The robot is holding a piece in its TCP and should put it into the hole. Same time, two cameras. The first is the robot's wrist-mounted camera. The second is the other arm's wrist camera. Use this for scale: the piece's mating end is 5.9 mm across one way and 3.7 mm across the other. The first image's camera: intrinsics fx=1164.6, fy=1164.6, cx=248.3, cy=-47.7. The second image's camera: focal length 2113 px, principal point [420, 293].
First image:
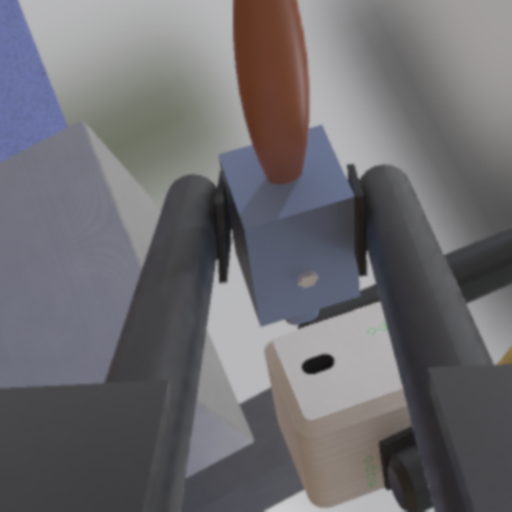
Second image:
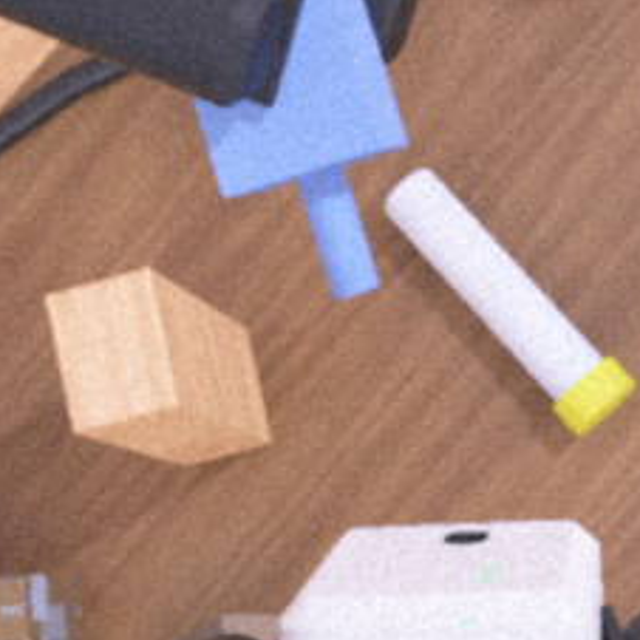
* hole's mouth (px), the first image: [318, 364]
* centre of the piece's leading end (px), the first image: [301, 313]
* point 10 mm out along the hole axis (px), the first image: [310, 322]
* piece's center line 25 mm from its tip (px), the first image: [290, 219]
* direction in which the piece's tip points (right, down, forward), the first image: [0.09, 0.75, 0.65]
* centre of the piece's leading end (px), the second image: [357, 292]
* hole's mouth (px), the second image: [466, 537]
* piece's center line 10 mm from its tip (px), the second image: [322, 181]
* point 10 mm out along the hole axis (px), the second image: [459, 420]
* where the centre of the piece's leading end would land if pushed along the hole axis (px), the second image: [372, 534]
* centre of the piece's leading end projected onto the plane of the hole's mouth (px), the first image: [317, 405]
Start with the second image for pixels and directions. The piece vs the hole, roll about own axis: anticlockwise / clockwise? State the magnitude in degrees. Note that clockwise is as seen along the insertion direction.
1.7° clockwise
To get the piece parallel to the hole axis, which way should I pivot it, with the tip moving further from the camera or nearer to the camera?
further
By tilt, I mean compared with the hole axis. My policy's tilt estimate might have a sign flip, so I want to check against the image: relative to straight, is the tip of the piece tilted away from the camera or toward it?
The tip is tilted toward the camera.
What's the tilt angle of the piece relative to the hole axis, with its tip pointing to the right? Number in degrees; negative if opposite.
13.6
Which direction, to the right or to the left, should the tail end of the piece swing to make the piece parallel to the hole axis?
right
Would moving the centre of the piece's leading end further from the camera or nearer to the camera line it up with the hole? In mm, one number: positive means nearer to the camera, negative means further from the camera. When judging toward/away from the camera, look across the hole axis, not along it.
4.0
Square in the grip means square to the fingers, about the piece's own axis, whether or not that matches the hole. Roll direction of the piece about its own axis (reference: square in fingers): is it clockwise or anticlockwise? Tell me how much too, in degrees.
15.1° anticlockwise
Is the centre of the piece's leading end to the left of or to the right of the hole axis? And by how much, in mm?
8.0 mm left
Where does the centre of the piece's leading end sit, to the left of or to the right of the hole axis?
left
